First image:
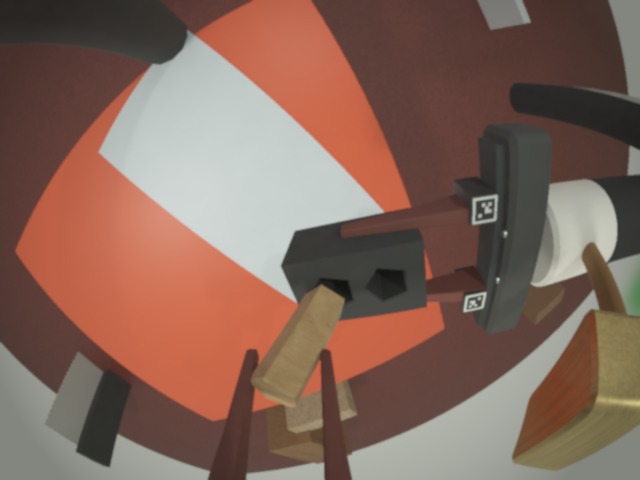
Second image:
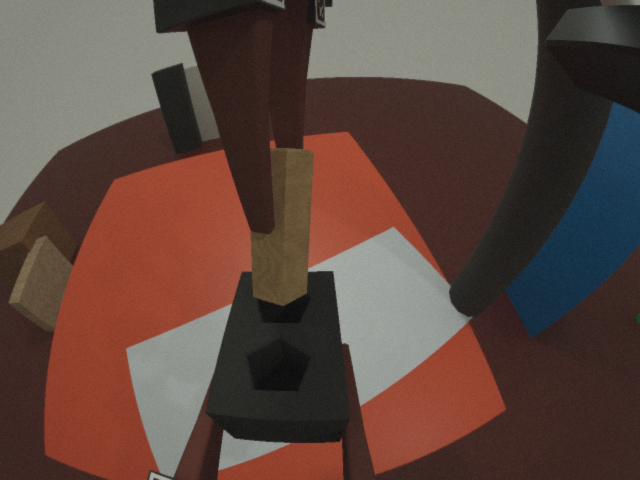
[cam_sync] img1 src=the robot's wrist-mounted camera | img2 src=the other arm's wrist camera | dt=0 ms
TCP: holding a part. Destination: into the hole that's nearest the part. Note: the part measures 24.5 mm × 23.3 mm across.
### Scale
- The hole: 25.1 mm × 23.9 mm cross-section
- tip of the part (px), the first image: (326, 300)
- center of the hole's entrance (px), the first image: (332, 293)
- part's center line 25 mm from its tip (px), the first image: (308, 331)
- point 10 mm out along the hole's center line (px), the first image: (331, 306)
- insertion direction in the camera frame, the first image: [0.13, -0.50, 0.86]
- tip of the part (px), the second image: (279, 293)
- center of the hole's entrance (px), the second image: (282, 303)
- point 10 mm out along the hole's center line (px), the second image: (280, 288)
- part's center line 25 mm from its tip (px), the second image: (279, 242)
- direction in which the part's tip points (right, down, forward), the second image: [-0.05, 0.95, 0.30]
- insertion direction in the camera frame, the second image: [0.00, 0.85, 0.53]
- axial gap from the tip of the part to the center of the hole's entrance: 3.1 mm
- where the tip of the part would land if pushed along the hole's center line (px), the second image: (279, 297)
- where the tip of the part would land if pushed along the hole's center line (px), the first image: (326, 296)
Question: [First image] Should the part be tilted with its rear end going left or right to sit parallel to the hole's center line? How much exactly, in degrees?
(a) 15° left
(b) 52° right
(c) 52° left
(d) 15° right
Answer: d
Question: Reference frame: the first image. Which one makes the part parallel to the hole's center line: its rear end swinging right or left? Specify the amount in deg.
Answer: 15° right
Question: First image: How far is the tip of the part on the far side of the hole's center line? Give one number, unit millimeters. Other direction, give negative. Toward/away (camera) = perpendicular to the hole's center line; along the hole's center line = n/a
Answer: +2.9
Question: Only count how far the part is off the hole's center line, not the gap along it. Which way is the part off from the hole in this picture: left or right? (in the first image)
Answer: left
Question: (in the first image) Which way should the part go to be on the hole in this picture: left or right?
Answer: right
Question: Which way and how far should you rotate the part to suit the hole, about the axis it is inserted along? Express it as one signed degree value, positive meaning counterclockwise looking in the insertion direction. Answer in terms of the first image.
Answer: +22°
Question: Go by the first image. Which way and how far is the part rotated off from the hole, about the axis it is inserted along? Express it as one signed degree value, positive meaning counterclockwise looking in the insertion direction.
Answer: -22°
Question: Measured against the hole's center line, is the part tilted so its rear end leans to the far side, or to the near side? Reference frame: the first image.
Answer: far side
